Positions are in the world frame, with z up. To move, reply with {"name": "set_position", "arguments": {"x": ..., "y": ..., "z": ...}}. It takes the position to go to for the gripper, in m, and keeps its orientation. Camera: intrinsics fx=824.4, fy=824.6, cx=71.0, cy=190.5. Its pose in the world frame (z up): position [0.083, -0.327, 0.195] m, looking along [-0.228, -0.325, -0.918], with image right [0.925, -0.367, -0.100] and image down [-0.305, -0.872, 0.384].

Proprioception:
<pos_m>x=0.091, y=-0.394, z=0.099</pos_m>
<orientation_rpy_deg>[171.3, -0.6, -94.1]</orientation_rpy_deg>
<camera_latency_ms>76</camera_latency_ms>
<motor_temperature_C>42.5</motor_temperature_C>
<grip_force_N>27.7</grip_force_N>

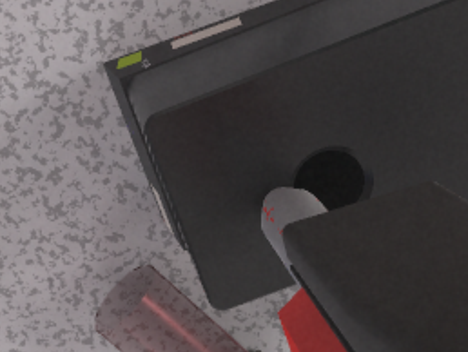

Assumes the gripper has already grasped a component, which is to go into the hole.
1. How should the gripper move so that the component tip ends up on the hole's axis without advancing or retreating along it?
{"name": "set_position", "arguments": {"x": 0.101, "y": -0.395, "z": 0.098}}
